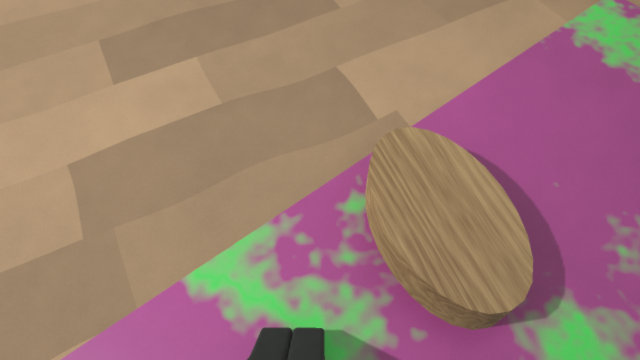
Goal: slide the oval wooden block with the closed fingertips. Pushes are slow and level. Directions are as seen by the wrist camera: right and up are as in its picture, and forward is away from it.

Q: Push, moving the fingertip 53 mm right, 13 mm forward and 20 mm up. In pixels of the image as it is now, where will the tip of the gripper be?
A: (444, 271)

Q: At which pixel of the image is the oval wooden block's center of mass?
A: (439, 219)

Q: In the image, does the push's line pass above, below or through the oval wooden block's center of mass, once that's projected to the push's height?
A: Below it

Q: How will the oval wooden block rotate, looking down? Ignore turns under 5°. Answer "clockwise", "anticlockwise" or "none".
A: anticlockwise
